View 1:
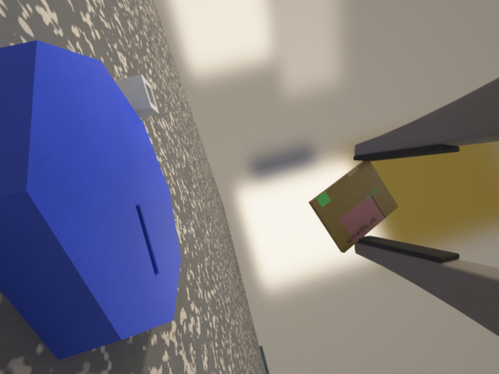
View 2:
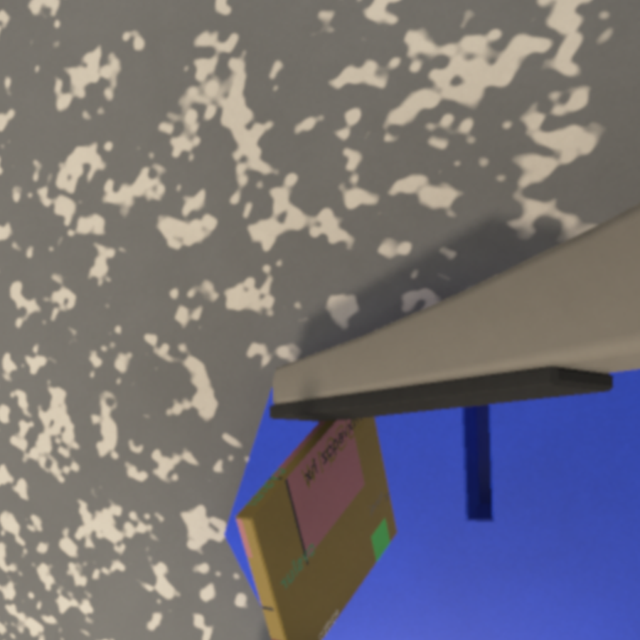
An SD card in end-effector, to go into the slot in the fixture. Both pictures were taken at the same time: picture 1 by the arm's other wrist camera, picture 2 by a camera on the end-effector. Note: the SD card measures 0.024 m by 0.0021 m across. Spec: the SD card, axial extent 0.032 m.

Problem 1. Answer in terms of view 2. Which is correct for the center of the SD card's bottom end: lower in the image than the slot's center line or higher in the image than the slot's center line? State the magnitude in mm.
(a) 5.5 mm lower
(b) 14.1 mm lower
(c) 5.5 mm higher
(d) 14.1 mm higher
d
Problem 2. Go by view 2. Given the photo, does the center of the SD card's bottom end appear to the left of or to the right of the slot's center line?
Left
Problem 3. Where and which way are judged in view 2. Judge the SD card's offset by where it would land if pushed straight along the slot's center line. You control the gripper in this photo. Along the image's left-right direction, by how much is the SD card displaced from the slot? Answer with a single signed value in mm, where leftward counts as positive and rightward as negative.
+4.1 mm
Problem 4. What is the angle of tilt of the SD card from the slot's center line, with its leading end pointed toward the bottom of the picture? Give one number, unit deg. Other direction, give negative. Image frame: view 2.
-20
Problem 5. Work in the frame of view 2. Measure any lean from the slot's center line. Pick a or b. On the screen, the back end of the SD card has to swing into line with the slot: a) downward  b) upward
b
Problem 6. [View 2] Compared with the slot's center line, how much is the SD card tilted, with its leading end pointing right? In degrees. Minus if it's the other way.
4
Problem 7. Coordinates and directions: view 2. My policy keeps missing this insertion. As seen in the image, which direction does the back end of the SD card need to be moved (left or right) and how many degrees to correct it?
Right, 4 degrees
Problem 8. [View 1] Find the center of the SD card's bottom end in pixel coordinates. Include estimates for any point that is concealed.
(325, 227)
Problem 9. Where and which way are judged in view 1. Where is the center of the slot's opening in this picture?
(147, 239)
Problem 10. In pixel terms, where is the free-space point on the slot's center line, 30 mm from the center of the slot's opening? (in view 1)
(227, 216)
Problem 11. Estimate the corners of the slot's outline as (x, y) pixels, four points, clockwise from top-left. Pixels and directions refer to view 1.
(135, 205), (140, 205), (159, 272), (155, 276)
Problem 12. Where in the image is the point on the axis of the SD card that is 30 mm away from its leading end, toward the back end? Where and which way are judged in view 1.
(378, 185)
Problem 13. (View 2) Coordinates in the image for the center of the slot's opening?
(477, 457)
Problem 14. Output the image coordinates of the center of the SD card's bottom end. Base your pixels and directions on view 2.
(376, 460)
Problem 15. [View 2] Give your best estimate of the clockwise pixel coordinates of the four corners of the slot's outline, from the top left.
(462, 393), (488, 391), (492, 520), (467, 519)
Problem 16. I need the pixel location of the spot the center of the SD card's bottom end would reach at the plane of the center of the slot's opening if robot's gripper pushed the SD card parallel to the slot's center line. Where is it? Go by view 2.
(470, 384)
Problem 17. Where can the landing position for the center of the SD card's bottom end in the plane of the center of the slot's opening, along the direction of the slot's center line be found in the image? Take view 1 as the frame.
(159, 278)
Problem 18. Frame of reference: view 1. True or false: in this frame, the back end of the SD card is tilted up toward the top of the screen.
True
